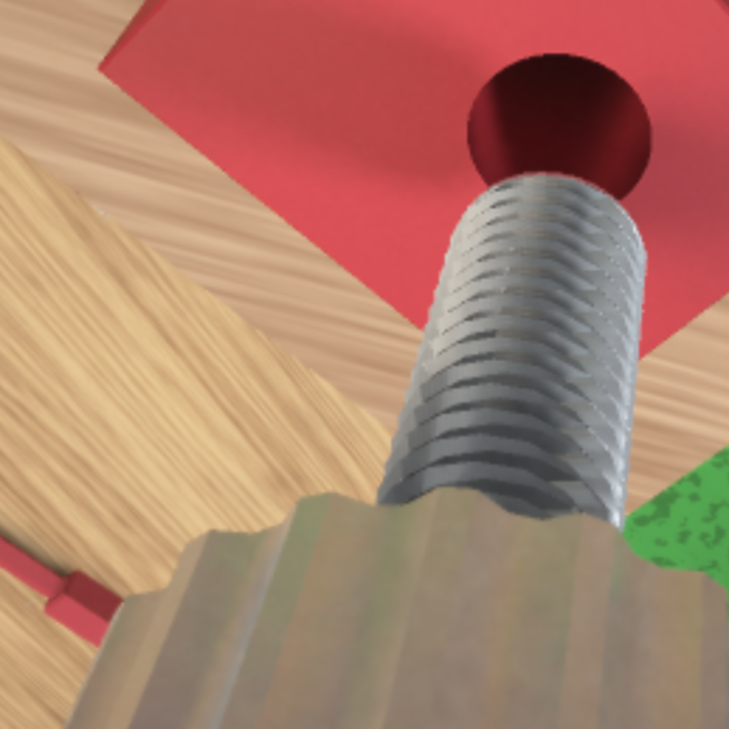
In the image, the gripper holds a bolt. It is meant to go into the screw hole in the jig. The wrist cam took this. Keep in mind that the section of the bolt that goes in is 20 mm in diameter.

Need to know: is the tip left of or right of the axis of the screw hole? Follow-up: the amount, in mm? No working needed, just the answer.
0 mm
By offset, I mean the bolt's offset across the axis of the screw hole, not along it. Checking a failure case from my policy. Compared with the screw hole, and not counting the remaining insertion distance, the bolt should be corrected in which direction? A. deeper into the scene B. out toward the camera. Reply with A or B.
B
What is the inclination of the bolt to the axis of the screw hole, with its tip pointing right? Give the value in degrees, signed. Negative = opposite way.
2
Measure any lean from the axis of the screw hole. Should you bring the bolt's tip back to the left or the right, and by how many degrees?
The left, 2°
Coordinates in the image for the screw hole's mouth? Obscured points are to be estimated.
[559, 138]
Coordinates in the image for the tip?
[549, 252]
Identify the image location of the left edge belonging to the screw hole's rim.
[467, 127]
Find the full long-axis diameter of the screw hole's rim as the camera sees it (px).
186 px
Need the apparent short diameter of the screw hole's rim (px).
164 px
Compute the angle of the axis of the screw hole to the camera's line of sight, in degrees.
28°
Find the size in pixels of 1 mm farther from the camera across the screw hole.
8.1
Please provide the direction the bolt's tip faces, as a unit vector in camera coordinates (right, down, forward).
[0.03, -0.58, 0.81]
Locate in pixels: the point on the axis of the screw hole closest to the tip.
[549, 226]
